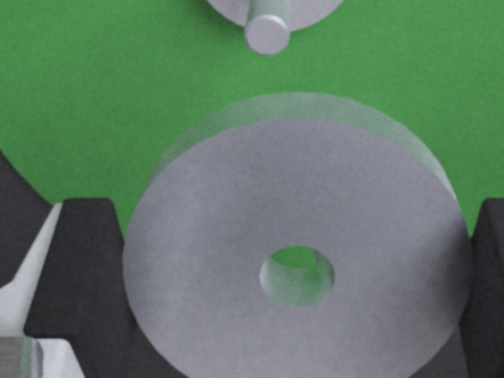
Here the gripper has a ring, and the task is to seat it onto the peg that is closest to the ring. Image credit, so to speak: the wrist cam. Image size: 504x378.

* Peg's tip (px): (266, 36)
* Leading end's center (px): (297, 239)
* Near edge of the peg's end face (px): (267, 18)
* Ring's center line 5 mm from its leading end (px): (297, 262)
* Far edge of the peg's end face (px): (266, 54)
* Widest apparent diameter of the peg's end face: 39 px
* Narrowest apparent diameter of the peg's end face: 35 px
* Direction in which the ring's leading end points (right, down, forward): [0.01, -0.37, 0.93]
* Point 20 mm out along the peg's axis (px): (262, 87)
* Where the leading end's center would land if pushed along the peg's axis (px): (297, 66)
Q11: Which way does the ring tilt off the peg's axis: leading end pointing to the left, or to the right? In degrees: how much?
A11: 1° right
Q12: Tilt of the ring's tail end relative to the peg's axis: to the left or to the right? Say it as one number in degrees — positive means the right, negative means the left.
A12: -1
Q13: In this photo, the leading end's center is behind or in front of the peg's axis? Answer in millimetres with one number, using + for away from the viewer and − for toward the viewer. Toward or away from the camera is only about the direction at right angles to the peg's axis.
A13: 6.1
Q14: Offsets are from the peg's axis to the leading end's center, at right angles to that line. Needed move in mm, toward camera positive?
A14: 6.1 mm
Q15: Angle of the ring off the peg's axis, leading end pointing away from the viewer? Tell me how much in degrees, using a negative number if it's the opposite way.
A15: 8
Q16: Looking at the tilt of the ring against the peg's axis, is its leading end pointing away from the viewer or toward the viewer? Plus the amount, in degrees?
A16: 8° away
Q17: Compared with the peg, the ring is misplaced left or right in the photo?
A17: Right
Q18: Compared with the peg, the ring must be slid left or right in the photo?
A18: Left
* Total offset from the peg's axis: 8.8 mm
